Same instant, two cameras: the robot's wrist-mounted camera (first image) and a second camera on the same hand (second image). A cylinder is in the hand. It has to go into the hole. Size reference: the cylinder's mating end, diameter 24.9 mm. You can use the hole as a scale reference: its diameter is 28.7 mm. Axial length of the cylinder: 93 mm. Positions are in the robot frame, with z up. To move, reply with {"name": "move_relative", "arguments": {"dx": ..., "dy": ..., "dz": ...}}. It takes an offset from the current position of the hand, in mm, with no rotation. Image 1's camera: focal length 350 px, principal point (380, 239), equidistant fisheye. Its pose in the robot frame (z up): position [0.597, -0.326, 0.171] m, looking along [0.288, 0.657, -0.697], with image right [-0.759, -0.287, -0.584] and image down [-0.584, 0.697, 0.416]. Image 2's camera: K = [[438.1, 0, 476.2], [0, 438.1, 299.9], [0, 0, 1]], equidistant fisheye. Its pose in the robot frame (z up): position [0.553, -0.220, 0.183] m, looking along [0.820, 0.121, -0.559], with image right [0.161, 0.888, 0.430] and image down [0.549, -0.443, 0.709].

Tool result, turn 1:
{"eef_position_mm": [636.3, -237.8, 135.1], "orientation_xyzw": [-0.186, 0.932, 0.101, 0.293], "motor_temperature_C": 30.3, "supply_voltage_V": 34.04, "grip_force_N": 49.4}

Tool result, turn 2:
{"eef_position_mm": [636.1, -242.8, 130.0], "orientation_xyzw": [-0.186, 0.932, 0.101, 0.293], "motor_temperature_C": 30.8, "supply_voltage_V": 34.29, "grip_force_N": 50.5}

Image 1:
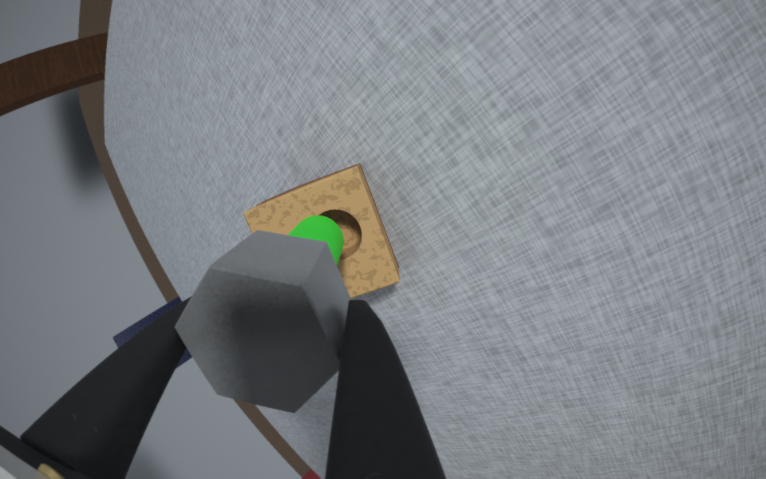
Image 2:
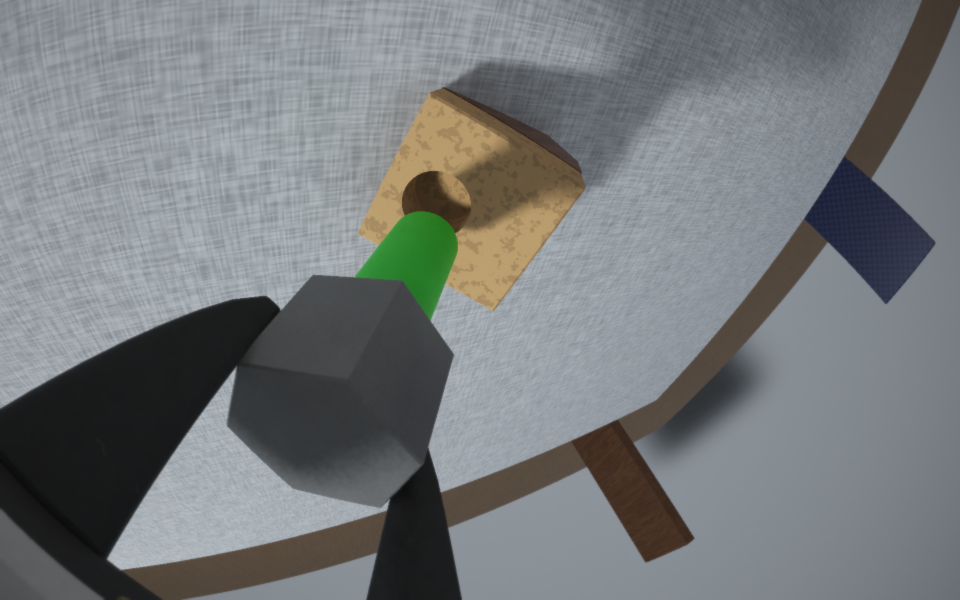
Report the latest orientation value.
[-0.186, 0.932, 0.101, 0.293]
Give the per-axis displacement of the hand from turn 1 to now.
[-0.2, -5.0, -5.1]
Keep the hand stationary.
{"name": "move_relative", "arguments": {"dx": 0.0, "dy": 0.0, "dz": 0.0}}
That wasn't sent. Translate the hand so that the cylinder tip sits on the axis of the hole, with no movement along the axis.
{"name": "move_relative", "arguments": {"dx": -5.9, "dy": 1.5, "dz": -2.4}}
